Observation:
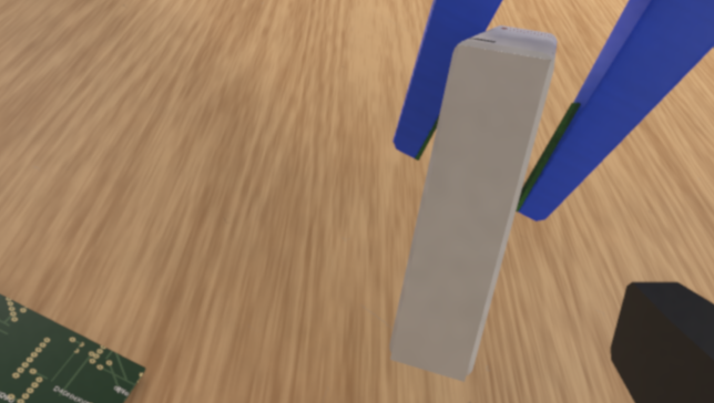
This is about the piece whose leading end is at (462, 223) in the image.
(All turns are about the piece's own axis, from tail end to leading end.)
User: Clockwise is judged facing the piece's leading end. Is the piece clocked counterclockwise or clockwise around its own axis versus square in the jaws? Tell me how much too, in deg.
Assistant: 18 degrees counterclockwise
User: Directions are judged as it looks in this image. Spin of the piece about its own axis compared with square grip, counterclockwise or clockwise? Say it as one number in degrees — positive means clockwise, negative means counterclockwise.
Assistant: -18
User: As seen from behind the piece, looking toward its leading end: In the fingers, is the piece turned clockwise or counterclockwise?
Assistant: clockwise
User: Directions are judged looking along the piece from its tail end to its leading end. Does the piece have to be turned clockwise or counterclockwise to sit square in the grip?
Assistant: counterclockwise
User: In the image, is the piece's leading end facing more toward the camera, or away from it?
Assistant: toward
